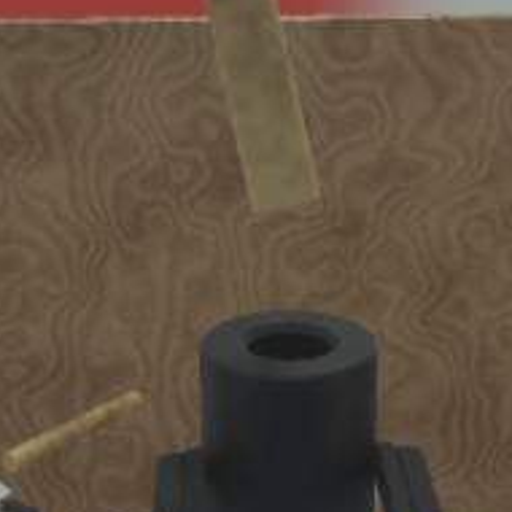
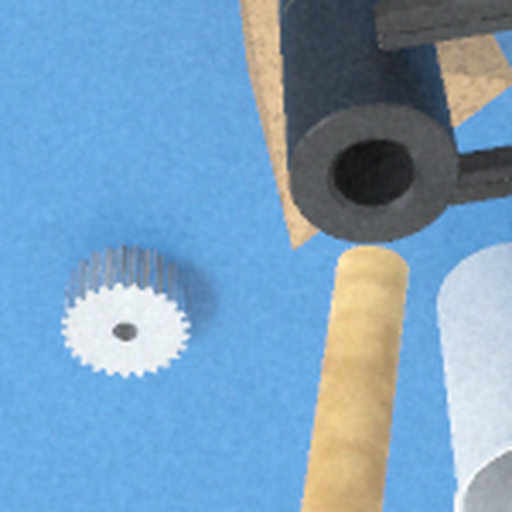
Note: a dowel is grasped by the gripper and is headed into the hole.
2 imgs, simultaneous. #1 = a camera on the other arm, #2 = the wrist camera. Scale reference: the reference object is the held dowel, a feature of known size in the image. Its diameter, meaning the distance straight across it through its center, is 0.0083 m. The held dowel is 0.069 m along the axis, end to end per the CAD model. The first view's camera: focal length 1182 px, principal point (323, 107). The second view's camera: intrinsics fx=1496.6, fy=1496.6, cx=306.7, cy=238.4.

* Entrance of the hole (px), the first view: (289, 340)
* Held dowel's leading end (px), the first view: (286, 204)
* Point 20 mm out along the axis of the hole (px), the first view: (291, 181)
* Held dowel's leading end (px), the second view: (373, 267)
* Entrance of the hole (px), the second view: (374, 177)
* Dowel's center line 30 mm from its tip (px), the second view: (343, 497)
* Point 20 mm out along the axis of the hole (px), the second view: (388, 280)
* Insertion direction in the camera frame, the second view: [-0.04, -0.62, 0.78]
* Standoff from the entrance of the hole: 17 mm
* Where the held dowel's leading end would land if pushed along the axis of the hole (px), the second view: (362, 182)
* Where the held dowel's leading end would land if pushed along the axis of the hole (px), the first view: (284, 335)
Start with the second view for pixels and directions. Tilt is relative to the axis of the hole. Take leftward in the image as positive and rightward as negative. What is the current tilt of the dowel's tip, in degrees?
-11.6°
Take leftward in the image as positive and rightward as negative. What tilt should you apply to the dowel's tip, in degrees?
11.6°
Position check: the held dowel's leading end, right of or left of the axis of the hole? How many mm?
Left, 2 mm
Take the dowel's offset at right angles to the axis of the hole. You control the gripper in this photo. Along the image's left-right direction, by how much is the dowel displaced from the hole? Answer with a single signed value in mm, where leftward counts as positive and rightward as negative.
+2 mm
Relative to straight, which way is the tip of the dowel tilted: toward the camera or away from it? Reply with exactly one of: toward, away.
toward
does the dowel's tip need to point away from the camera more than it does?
yes
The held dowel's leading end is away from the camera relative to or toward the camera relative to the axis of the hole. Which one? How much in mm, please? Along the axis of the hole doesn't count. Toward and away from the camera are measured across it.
0 mm
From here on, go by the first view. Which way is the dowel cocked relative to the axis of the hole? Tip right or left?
Right
